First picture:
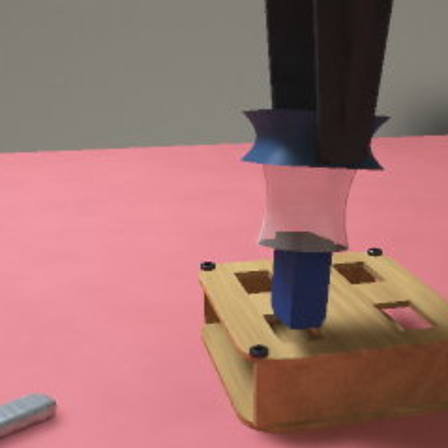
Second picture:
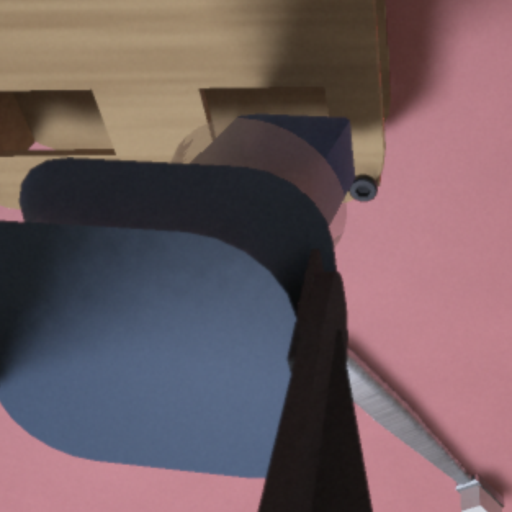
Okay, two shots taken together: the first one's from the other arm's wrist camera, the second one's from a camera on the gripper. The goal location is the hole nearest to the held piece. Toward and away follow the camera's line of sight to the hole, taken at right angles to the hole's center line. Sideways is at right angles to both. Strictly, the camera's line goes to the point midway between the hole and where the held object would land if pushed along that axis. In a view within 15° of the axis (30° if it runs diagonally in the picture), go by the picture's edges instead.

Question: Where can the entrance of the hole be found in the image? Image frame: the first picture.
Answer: (292, 326)

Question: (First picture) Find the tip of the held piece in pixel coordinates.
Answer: (296, 322)

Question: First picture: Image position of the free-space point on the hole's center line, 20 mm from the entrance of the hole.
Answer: (294, 272)

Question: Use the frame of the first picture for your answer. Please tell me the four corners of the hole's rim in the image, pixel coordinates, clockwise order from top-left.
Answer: (261, 315), (301, 311), (324, 339), (281, 343)

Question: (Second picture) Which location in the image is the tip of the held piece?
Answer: (304, 138)

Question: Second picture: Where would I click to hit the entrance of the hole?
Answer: (268, 121)

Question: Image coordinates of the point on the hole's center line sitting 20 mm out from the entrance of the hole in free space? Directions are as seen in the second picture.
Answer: (247, 172)

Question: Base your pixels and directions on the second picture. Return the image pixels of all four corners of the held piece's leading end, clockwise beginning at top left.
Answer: (258, 113), (345, 117), (350, 162), (266, 158)

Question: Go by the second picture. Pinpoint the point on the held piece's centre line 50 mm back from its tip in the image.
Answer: (193, 284)

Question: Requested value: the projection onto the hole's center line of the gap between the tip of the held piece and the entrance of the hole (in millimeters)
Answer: 5.3 mm

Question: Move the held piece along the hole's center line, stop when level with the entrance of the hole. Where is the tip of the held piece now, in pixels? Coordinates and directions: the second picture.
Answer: (308, 125)

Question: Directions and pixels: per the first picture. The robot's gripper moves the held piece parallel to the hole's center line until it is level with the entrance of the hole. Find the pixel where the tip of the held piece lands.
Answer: (295, 336)

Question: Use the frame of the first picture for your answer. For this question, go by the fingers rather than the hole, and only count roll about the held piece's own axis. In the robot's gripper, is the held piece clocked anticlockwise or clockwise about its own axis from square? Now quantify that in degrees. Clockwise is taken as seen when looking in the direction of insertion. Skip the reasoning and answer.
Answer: Clockwise, 0.4 degrees

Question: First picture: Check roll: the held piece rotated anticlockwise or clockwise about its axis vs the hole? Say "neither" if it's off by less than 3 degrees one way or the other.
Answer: neither

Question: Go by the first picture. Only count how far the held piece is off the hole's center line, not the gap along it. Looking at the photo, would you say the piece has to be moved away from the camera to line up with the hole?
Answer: Yes

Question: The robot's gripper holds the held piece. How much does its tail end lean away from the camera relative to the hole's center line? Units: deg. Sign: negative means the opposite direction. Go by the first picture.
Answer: 10.2

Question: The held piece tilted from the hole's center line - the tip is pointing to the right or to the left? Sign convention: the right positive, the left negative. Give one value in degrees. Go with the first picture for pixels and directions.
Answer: -2.6

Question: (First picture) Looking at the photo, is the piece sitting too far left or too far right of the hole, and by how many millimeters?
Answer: Too far right, 1.4 mm

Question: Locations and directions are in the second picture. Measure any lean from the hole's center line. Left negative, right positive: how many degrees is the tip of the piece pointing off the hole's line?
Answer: 10.4°

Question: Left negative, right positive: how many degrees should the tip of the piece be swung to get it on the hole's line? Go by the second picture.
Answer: -10.4°
